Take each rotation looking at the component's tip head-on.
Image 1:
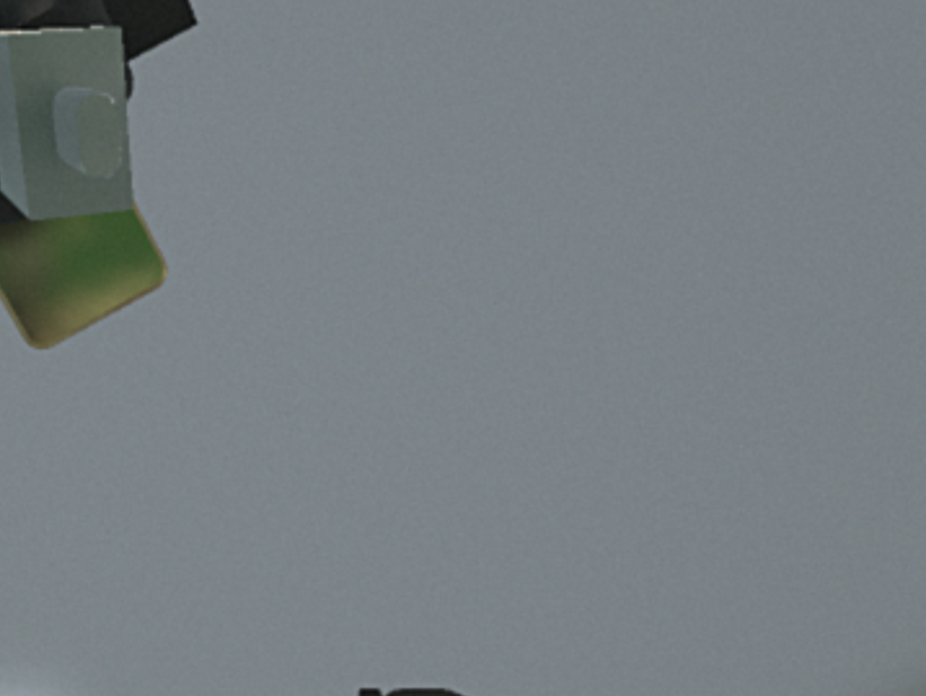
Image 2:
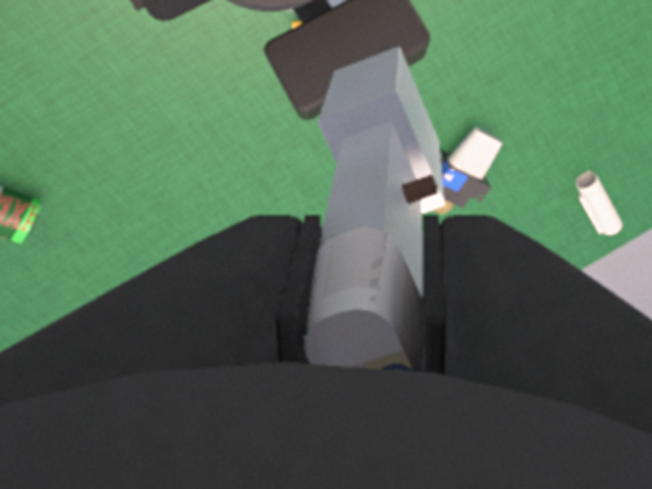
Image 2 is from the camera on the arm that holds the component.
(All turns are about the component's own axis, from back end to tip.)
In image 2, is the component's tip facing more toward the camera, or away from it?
away
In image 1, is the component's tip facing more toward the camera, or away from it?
toward
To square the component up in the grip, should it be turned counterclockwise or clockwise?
counterclockwise
